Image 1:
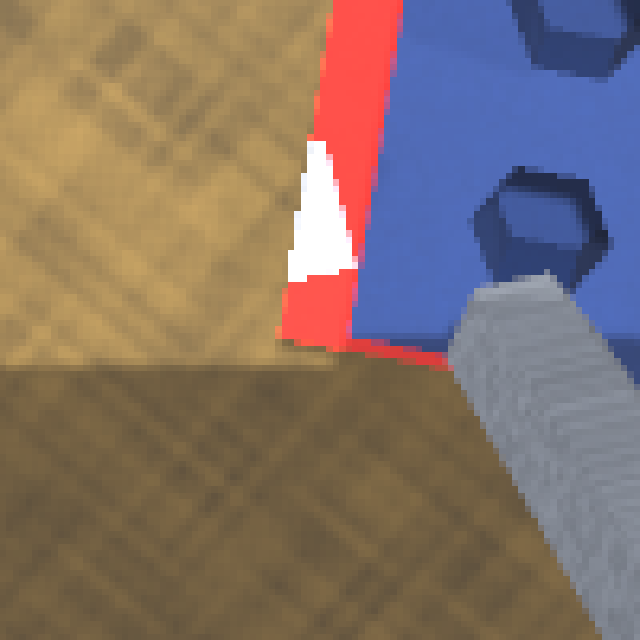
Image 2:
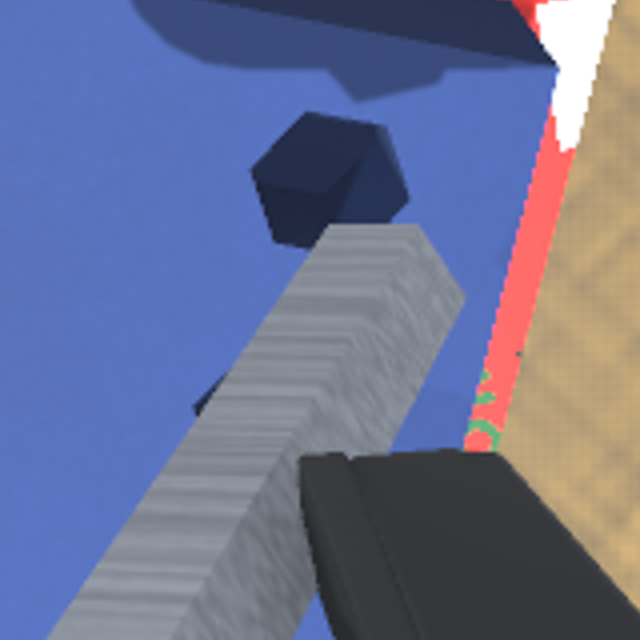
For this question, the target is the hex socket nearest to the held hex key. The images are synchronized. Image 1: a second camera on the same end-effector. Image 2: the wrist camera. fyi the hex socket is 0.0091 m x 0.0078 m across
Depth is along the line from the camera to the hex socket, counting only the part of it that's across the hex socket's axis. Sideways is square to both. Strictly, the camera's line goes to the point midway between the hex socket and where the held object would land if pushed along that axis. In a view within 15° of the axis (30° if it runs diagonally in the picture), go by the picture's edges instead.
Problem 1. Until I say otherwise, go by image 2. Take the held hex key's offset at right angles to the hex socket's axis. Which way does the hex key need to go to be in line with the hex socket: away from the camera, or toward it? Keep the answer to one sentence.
It needs to go away from the camera.
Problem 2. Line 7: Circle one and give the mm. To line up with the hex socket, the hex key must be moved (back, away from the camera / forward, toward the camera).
Back, away from the camera, 1 mm
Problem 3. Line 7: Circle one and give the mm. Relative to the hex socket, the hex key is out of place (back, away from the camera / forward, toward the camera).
Forward, toward the camera, 1 mm
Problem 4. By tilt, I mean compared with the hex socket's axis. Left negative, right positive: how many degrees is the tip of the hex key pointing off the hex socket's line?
15.5°
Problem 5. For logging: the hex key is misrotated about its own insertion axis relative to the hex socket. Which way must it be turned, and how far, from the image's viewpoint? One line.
clockwise 17.0 degrees
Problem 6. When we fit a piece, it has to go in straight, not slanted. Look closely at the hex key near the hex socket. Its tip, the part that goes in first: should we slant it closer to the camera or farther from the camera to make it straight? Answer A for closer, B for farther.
A
